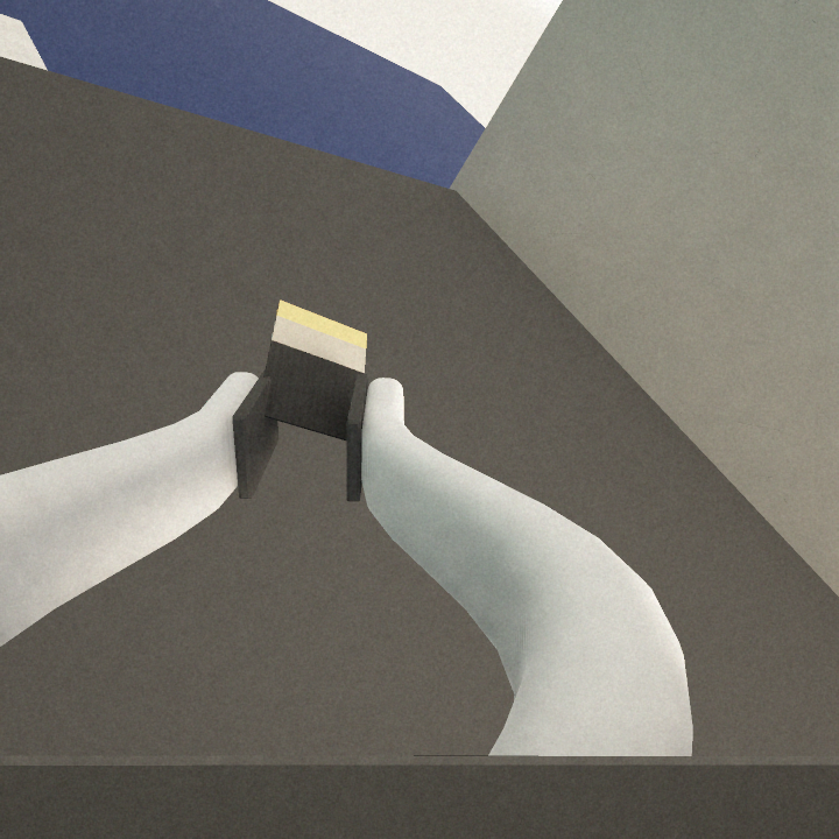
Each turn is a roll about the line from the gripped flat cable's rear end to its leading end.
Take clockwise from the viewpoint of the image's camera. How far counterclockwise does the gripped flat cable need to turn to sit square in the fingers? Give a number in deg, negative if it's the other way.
27.1

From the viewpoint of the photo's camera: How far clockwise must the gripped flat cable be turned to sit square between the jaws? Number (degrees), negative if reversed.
-27.1

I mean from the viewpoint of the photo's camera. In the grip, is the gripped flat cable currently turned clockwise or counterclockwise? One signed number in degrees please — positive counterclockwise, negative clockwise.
-27.1

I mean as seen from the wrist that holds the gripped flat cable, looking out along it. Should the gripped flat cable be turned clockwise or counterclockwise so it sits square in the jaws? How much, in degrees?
counterclockwise, 27.1°
